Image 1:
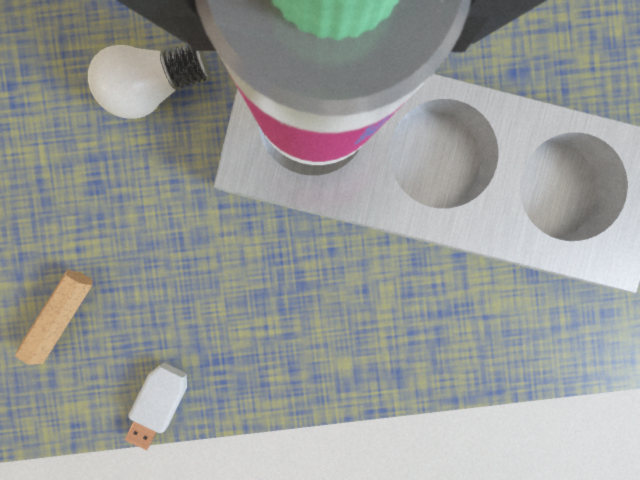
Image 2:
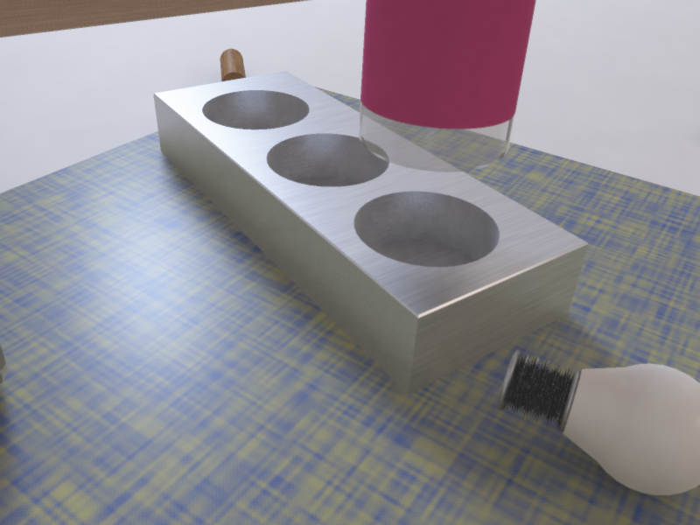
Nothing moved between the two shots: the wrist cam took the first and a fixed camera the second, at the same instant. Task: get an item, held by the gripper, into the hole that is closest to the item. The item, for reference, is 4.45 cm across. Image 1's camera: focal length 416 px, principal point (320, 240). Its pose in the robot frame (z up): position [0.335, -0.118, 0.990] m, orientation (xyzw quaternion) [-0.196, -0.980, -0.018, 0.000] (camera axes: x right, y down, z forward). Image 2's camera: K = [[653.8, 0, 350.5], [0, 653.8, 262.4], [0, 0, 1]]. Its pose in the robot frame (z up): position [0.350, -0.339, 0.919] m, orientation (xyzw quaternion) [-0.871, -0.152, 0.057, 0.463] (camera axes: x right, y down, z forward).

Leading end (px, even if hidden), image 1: (317, 102)
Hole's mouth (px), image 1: (313, 120)
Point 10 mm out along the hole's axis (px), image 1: (312, 114)
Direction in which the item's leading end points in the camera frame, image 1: [-0.04, -0.08, 1.00]
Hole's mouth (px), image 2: (426, 225)
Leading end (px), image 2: (432, 145)
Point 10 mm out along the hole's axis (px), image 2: (429, 198)
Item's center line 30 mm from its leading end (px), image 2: (444, 41)
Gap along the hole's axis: 2.72 cm
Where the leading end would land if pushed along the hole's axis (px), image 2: (422, 223)
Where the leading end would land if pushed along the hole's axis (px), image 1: (317, 121)

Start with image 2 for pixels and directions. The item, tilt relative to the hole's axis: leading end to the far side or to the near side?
Near side

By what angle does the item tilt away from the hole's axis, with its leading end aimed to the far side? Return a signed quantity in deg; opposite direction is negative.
-3

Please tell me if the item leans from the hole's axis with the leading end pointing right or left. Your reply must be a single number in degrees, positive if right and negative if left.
0

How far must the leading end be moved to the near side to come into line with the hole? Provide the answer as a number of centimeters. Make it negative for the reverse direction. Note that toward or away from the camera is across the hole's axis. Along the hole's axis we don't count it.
0.14

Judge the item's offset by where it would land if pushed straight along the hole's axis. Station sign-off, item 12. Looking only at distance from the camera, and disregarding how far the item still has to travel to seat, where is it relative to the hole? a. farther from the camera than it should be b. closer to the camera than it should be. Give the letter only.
a
